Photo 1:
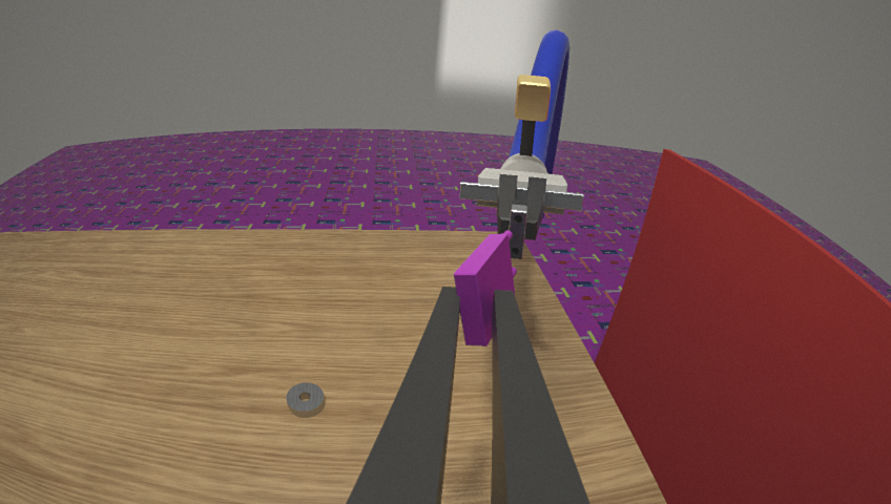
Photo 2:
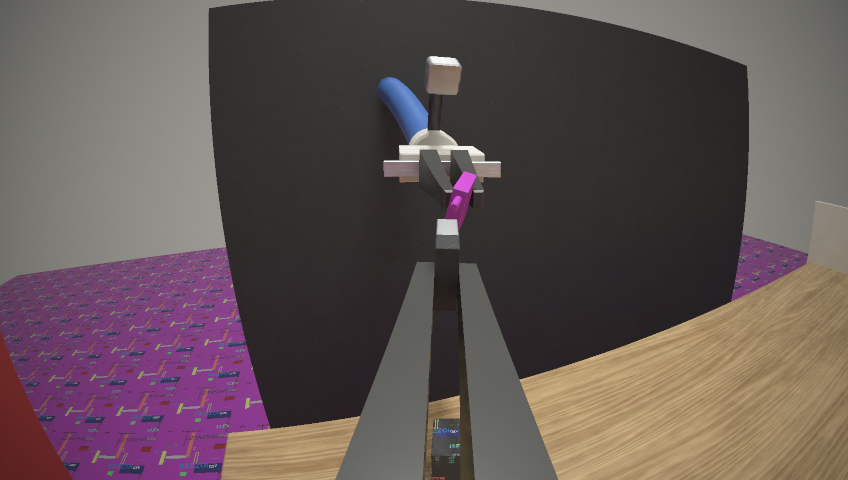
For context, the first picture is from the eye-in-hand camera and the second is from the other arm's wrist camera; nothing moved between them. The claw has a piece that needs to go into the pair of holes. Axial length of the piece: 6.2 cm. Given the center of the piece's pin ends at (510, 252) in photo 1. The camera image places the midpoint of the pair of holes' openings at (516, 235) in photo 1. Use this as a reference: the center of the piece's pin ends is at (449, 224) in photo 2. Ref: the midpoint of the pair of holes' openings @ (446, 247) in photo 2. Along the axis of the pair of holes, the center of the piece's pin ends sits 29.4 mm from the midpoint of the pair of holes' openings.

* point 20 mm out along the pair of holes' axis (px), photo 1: (515, 246)
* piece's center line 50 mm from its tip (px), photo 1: (480, 296)
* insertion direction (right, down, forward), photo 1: [0.19, -0.31, 0.93]
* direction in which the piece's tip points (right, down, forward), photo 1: [0.37, -0.34, 0.87]
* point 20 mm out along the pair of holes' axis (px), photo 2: (446, 230)
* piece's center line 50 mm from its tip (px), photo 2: (462, 198)
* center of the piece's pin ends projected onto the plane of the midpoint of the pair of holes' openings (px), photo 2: (450, 249)
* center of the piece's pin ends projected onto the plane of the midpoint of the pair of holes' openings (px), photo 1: (513, 236)
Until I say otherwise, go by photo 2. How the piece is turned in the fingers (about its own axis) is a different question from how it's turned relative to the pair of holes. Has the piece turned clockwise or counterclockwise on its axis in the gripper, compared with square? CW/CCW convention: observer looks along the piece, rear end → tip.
counterclockwise
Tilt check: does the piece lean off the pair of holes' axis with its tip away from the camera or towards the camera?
towards
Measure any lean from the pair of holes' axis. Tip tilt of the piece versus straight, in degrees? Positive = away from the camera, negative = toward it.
-4°
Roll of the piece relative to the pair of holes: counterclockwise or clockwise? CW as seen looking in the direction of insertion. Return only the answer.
counterclockwise
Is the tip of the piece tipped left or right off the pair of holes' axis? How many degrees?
left, 10°
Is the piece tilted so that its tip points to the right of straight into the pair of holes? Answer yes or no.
no
